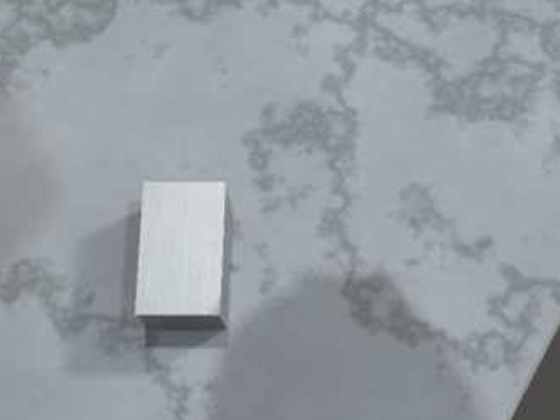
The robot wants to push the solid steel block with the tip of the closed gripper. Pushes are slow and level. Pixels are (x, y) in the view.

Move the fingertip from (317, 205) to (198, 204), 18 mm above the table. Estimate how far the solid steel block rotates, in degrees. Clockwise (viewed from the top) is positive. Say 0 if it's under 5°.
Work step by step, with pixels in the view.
In the view, it goes mostly left.
The center of mass is at (185, 256). Projected to the push's height, it's at (183, 252).
The push's line passes above the center of mass.
Pushing left, above the center of mass, turns it counterclockwise.
Answer: -30
